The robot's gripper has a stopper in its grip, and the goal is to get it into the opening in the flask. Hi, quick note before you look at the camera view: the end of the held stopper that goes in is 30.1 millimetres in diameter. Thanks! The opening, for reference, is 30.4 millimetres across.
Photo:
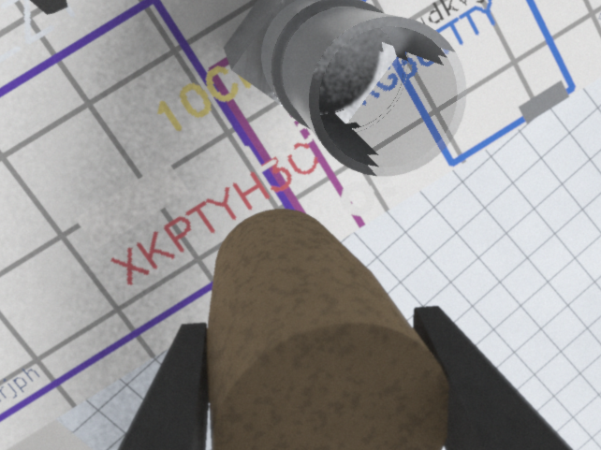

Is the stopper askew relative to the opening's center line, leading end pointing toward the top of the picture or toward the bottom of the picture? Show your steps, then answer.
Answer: Leading end at (276, 265)
30 mm back along its center line: (311, 362)
If it were straight, that would be at (300, 350)
The difference has a component of 13.8 px toward the bottom of the picture
At about 6.12 px/mm, that's 13.8 / 6.12 = 2.3 mm
Its back end leans asin(2.3 / 30) = 4° that way, so its leading end points toward the top of the picture
=> up

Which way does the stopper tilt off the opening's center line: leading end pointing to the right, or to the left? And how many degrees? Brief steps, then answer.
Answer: Leading end at (276, 265)
30 mm back along its center line: (311, 362)
If it were straight, that would be at (300, 350)
The difference has a component of 11.4 px to the right
At about 6.67 px/mm, that's 11.4 / 6.67 = 1.7 mm
Its back end leans asin(1.7 / 30) = 3° that way, so its leading end points to the left
=> 3° left

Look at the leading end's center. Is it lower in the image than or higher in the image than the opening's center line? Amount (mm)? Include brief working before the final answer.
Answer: Leading end at (276, 265), opening at (389, 98)
Gap along the axis ≈ 16.8 mm
Pushed straight in, it lands at (267, 233)
Its miss has a component of 130.0 px toward the bottom of the picture
Scale that way ≈ 4.5 px/mm
Offset = 130.0 / 4.5 = 28.9 mm
=> 28.9 mm lower

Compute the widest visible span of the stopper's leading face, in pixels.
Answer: 124

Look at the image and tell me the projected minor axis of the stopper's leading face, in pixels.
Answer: 108

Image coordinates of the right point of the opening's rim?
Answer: (457, 96)

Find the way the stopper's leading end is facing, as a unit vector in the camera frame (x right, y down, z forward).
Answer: [-0.20, -0.26, 0.94]

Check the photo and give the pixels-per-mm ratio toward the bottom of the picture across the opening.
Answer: 4.6

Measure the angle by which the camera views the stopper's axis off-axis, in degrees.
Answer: 30

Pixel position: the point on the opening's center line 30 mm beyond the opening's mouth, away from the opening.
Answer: (438, 129)
